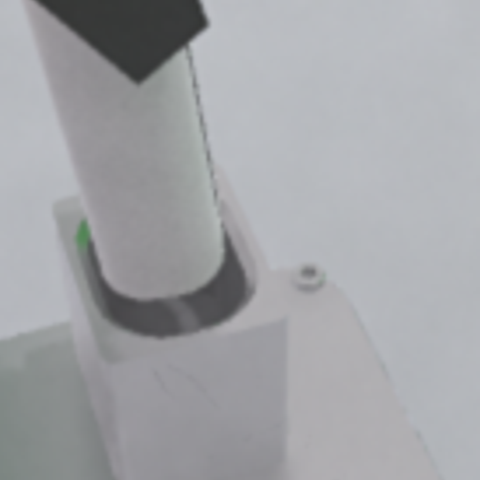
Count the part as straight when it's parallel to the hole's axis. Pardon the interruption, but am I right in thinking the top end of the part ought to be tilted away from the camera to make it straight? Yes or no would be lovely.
Yes

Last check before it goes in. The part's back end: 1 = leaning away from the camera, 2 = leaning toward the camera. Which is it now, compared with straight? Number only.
2

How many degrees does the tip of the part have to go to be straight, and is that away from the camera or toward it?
3.5°, toward the camera

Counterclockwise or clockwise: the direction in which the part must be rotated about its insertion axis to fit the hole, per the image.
counterclockwise

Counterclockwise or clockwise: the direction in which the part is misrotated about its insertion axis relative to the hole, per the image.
clockwise

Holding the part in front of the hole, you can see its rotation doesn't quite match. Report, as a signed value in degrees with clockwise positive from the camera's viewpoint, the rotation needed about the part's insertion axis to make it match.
-14.3 degrees

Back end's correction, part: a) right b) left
a

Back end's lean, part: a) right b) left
b

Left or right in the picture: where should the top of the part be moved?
Right
